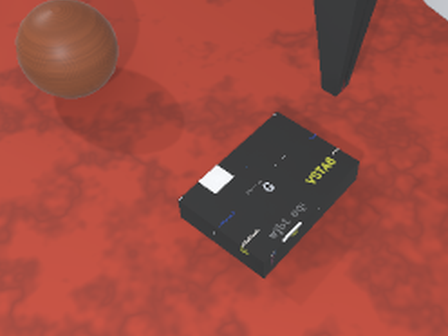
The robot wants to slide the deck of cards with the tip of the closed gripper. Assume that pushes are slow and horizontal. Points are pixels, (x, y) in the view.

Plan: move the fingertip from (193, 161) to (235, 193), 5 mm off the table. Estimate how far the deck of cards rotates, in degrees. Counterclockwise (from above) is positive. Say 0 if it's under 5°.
10
